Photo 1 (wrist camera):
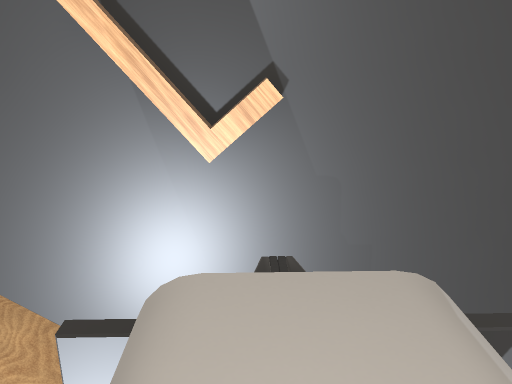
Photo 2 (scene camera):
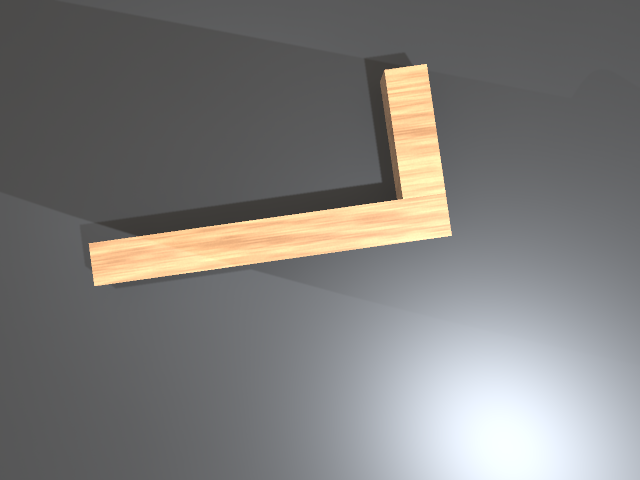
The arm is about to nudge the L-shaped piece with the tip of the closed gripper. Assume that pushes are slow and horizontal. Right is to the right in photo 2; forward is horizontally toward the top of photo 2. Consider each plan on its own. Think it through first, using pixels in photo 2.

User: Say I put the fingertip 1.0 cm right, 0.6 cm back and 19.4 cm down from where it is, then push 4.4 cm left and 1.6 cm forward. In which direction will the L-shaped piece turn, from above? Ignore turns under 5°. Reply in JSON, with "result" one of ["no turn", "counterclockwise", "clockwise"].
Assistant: Center of mass: (309, 211)
Path: (496, 166) to (392, 128)
Looking along the push, its line passes 4.5 cm right of the center of mass.
Pushing on the right turns it counterclockwise.
Answer: {"result": "counterclockwise"}

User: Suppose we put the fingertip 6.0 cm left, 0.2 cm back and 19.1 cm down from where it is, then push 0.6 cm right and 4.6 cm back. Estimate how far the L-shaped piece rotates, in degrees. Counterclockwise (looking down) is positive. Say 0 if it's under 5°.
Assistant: Center of mass: (309, 211)
Path: (331, 155) to (347, 265)
Looking along the push, its line passes 1.3 cm left of the center of mass.
Pushing on the left turns it clockwise.
Answer: -18

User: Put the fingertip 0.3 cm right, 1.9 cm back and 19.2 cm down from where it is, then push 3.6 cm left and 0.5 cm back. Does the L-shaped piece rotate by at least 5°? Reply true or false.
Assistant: Center of mass: (309, 211)
Path: (481, 196) to (396, 208)
Looking along the push, its line passes 0.4 cm left of the center of mass.
That leaves almost no lever to turn it.
Answer: false
